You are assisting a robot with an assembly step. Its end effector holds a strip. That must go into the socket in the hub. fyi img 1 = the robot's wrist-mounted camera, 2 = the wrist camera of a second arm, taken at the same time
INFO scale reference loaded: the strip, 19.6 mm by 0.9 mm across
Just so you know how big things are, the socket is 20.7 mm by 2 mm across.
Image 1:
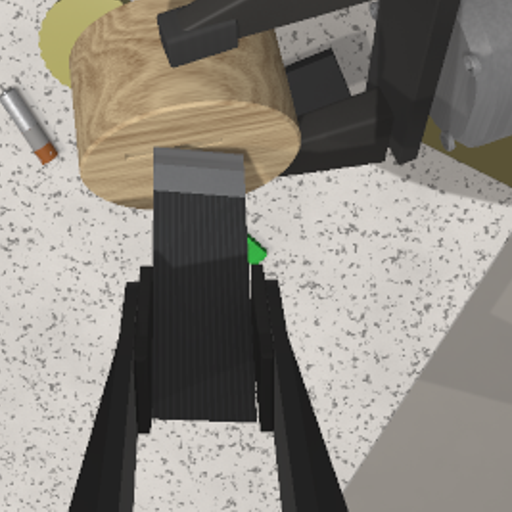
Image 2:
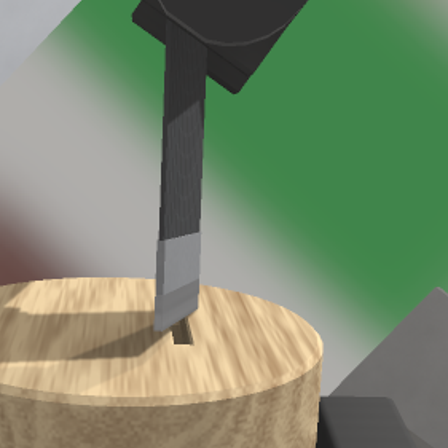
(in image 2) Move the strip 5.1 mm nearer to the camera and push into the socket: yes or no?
No. That move goes the wrong way. Swing the strip's tail end 7.8° nearer to the camera, pivoting on its tip. Twist it 16.6° anticlockwise, as seen from its tail end. Shift the strip 5.1 mm further from the camera. Then guide it straight in.
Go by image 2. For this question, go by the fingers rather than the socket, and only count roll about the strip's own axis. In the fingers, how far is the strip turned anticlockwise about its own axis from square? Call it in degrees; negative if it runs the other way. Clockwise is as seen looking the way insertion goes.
-13.3
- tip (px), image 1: (198, 151)
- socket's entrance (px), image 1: (174, 149)
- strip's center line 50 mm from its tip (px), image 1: (204, 391)
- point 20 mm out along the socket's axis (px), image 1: (187, 235)
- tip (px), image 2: (177, 318)
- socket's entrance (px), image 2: (177, 318)
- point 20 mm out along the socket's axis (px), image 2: (183, 159)
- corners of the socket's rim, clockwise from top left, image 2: (166, 296), (180, 297), (191, 344), (174, 343)
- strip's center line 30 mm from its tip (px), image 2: (187, 65)
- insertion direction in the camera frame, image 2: [-0.02, 0.97, 0.24]
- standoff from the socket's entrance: 1.5 mm
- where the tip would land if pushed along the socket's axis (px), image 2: (177, 330)
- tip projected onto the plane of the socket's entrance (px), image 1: (197, 145)
